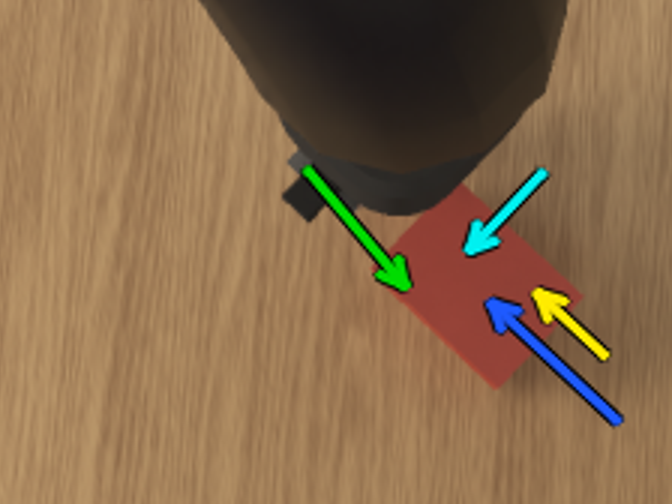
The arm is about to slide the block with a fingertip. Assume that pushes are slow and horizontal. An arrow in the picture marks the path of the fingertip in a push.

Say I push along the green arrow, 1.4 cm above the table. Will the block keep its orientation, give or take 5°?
No.
